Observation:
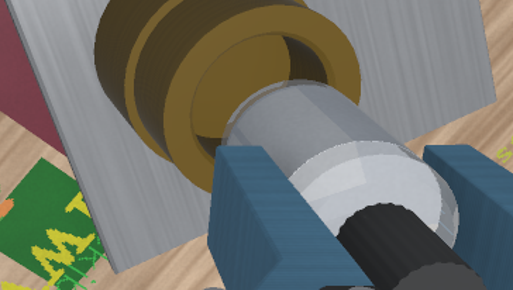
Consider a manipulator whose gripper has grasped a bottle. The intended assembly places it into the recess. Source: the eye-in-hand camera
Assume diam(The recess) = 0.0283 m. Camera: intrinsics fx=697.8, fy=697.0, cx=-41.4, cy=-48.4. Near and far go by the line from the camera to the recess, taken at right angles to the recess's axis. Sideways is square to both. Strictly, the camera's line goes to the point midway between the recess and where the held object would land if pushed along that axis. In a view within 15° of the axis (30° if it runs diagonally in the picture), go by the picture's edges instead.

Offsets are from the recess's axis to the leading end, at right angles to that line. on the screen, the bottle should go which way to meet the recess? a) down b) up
b
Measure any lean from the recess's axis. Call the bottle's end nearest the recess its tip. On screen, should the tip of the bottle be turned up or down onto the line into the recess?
down
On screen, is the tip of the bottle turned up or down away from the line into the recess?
up
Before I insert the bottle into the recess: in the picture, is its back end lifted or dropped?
Dropped
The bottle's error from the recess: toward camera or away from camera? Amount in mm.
Toward camera, 0.7 mm.
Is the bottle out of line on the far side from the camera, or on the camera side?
On the camera side, 0.7 mm.
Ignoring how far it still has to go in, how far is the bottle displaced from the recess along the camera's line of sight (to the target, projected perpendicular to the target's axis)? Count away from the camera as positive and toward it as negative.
-0.7 mm
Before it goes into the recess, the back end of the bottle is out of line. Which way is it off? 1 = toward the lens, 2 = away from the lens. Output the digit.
1
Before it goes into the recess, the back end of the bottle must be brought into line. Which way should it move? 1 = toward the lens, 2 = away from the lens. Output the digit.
2
